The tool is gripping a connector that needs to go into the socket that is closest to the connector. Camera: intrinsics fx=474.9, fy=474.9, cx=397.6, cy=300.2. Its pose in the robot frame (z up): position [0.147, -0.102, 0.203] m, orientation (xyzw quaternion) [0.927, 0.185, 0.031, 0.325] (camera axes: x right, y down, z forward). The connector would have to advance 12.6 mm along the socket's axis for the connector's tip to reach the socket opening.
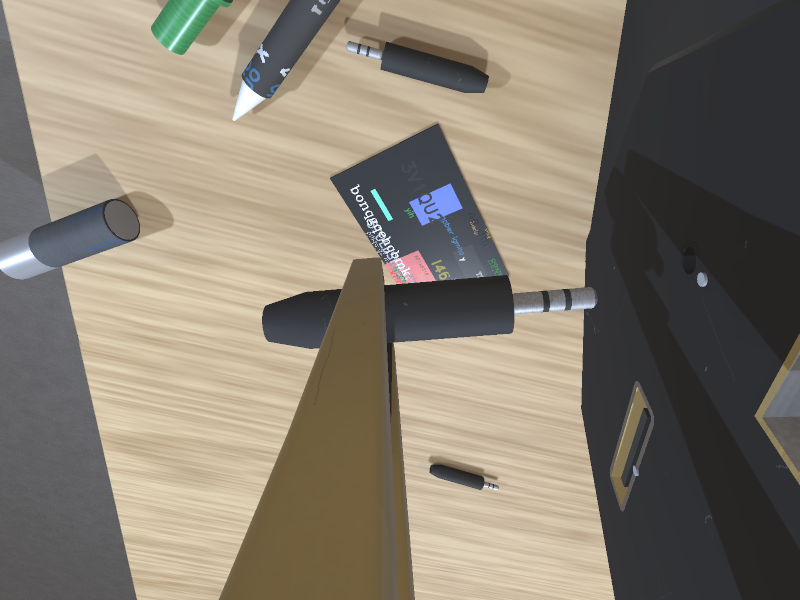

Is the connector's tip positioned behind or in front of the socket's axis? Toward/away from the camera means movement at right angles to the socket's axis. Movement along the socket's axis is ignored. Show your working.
Tip at (594, 297), socket at (689, 260)
Gap along the axis ≈ 12.6 mm
Pushed straight in, it lands at (676, 293)
Its miss has a component of 14.3 px away from the viewer
Scale that way ≈ 3.09 px/mm
Offset = 14.3 / 3.09 = 4.6 mm
Final answer: Behind

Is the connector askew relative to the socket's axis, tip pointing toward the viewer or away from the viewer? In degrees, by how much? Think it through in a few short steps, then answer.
If it were straight, the connector would be seen about 74° from end-on
It's seen about 71° from end-on
Its back end leans 74 - 71 = 3° toward the viewer, so its tip points away from the viewer
Final answer: Away, 3 degrees

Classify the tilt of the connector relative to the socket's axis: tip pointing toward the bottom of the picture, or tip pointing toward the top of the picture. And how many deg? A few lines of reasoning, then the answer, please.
Tip at (594, 297)
50 mm back along its center line: (295, 321)
If it were straight, that would be at (299, 310)
The difference has a component of 10.1 px toward the bottom of the picture
At about 5.76 px/mm, that's 10.1 / 5.76 = 1.8 mm
Its back end leans asin(1.8 / 50) = 2° that way, so its tip points toward the top of the picture
Final answer: Up, 2 degrees

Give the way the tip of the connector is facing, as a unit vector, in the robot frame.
[0.89, 0.46, -0.06]

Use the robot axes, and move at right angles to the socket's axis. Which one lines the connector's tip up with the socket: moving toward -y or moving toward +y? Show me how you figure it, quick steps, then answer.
Move toward the bottom of the picture ≈ -5.1 mm, along [0.37, -0.71, 0.60]
Move away from the viewer ≈ -4.6 mm, along [0.27, -0.53, -0.80]
y: -5.1 × -0.71 + -4.6 × -0.53 = 6.1 mm
Final answer: +y

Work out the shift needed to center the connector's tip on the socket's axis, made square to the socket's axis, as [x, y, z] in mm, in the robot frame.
[-3.1, 6.1, 0.7]

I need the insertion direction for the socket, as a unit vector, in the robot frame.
[0.89, 0.46, 0.00]

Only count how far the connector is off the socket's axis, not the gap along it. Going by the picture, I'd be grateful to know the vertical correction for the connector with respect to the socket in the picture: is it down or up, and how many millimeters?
Up, 5.1 mm

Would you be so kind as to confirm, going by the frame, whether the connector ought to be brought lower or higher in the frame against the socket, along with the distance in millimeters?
Higher, 5.1 mm

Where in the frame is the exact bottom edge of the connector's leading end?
(595, 304)

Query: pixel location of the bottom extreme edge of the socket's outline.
(689, 274)

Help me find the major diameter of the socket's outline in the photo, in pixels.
28 px

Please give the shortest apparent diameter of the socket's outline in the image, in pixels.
14 px

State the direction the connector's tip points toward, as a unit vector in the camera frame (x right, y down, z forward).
[0.99, -0.08, -0.06]

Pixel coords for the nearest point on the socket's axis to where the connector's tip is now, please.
(602, 265)
